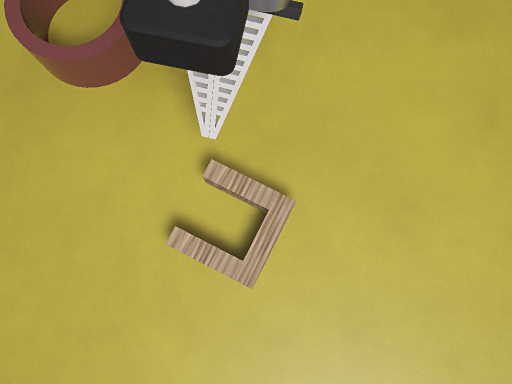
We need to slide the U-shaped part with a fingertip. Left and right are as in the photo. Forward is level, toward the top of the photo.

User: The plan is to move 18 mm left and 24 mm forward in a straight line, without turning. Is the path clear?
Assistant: Yes.
